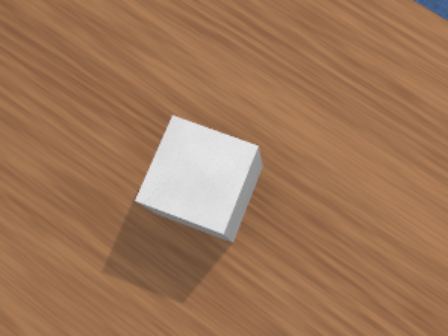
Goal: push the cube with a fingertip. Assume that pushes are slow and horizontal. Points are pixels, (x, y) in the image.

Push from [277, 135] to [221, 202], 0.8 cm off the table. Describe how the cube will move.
It slides, and turns clockwise by about 45° (seen from above).
